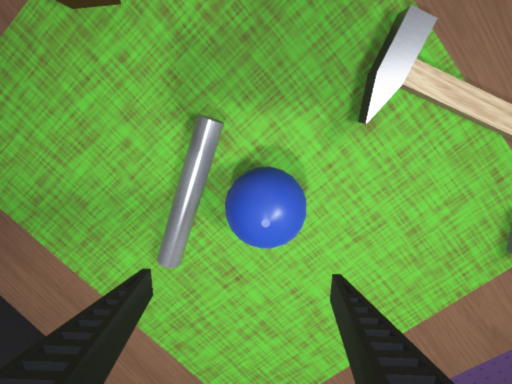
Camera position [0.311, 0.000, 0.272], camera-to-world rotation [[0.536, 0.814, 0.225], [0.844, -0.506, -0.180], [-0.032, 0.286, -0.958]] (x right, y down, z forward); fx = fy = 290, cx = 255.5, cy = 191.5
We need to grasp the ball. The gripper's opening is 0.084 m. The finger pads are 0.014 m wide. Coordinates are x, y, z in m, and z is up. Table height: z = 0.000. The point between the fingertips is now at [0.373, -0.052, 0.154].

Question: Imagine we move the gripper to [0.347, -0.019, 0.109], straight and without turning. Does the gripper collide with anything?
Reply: No.

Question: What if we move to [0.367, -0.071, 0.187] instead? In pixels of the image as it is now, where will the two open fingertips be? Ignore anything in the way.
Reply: [70, 343] and [297, 351]

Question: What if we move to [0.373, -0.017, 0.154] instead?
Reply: [213, 246] and [402, 251]

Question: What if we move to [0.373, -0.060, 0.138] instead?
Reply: [151, 271] and [310, 275]

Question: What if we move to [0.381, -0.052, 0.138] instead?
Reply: [173, 275] and [331, 280]

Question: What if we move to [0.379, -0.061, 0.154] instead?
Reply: [145, 298] and [320, 303]

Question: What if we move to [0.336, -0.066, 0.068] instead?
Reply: [149, 184] and [263, 186]
